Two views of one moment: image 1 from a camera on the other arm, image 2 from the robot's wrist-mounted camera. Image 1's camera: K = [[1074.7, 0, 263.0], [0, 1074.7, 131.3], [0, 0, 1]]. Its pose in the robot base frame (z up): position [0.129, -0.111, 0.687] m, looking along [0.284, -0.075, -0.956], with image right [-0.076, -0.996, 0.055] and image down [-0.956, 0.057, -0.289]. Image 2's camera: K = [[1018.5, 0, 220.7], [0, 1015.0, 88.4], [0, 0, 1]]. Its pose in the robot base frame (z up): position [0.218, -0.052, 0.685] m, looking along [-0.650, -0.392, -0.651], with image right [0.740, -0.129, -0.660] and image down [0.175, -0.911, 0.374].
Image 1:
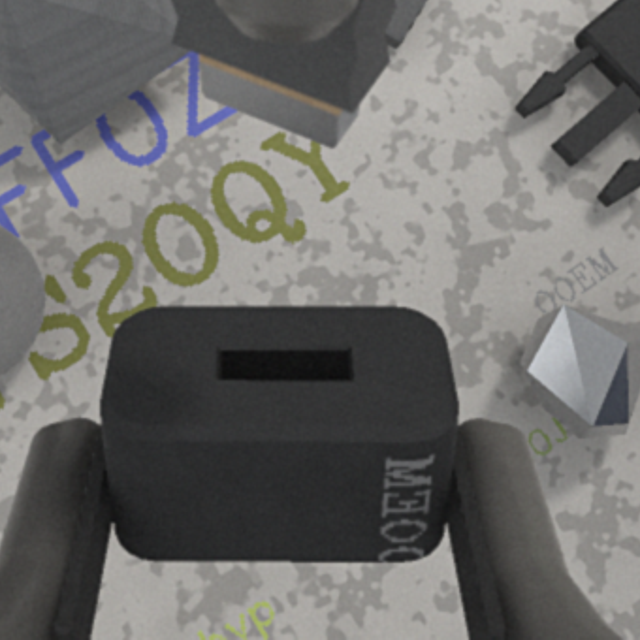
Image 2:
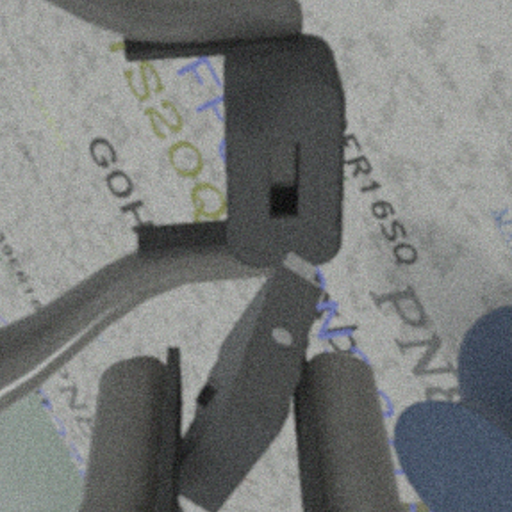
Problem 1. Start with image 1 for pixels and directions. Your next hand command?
Tilt the held fitting's rear end 15° farther from the camera, pivoting on its tip. Roll it 29° counterclockwise, as seen from its rear end. Shift the held fitting 2.0 mm farther from the camera. Then slide it straight in.
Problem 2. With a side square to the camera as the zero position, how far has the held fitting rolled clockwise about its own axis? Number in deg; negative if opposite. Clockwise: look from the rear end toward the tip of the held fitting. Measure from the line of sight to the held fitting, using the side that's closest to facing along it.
28
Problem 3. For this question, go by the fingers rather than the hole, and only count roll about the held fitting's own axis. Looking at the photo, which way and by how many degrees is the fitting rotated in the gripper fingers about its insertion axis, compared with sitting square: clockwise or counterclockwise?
clockwise, 29°
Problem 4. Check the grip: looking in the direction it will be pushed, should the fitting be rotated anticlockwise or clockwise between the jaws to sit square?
It should be rotated anticlockwise between the jaws.
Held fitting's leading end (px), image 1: (279, 108)
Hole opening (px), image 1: (284, 362)
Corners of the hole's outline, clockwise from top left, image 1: (220, 347), (348, 347), (350, 378), (218, 378)
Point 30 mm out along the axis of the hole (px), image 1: (284, 52)
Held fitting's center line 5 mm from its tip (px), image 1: (279, 56)
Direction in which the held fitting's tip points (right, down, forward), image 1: [0.00, 0.69, 0.72]
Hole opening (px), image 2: (284, 181)
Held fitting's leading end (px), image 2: (280, 290)
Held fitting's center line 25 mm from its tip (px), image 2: (225, 448)
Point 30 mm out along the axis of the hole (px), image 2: (300, 312)
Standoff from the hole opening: 26.5 mm
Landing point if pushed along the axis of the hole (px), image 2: (269, 178)
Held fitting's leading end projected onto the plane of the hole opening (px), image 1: (279, 378)
